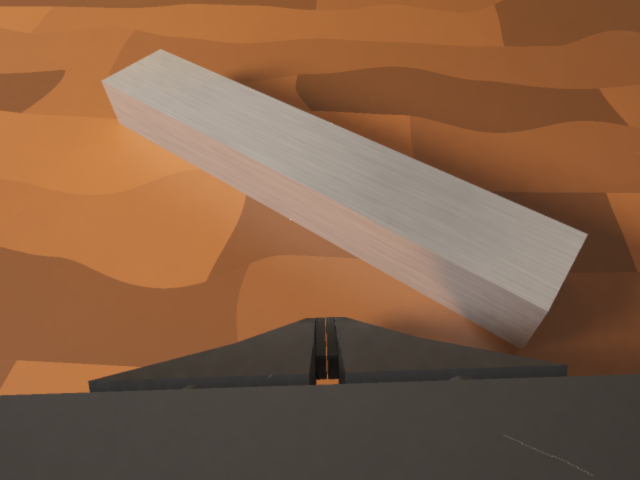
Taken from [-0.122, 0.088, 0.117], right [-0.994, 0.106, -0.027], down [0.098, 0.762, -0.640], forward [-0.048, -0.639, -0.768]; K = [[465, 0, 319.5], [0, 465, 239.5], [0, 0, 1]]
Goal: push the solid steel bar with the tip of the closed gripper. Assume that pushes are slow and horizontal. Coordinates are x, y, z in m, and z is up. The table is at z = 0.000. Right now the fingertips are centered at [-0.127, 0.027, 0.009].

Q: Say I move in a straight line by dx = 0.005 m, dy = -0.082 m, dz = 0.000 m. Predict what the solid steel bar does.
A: It slides along with almost no turn.
